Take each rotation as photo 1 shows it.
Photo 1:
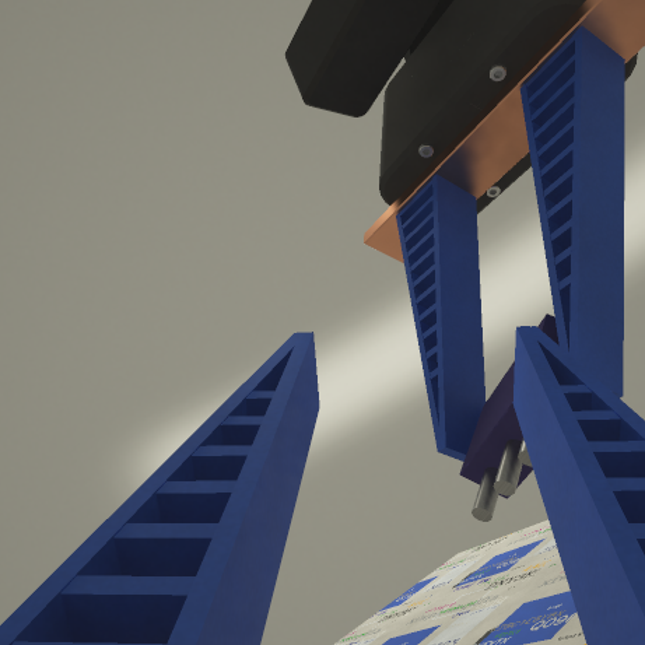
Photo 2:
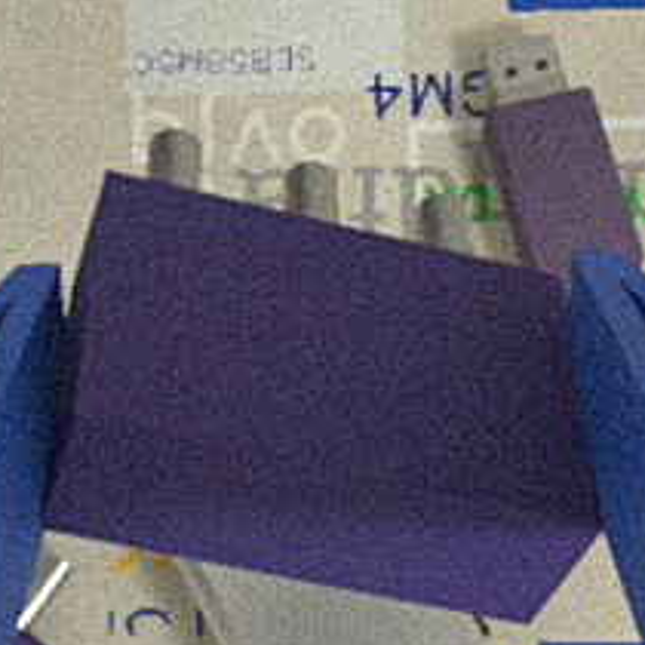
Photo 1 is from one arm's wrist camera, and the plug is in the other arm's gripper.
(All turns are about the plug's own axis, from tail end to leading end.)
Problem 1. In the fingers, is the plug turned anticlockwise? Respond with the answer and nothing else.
yes
